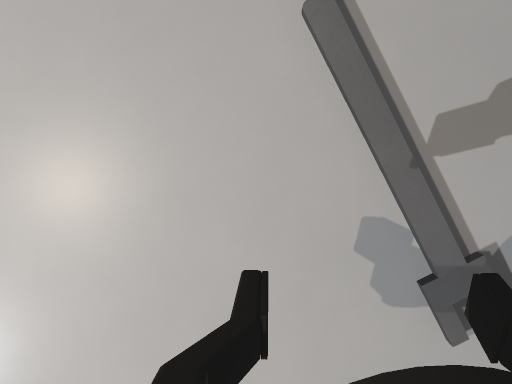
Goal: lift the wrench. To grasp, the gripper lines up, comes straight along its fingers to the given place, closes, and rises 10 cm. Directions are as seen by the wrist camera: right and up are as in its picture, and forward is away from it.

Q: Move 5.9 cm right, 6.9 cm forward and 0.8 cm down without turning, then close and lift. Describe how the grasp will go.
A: It slips out of the fingers as they lift.

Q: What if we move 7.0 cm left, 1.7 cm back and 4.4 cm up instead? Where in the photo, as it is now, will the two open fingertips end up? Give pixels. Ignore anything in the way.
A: (15, 142) and (237, 143)

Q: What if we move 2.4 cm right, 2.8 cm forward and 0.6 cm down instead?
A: (330, 291) and (499, 293)

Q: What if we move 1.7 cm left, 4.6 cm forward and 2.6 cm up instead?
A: (224, 202) and (376, 203)

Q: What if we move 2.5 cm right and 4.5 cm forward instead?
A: (328, 268) and (482, 269)

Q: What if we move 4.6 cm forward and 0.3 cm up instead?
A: (265, 260) and (418, 262)
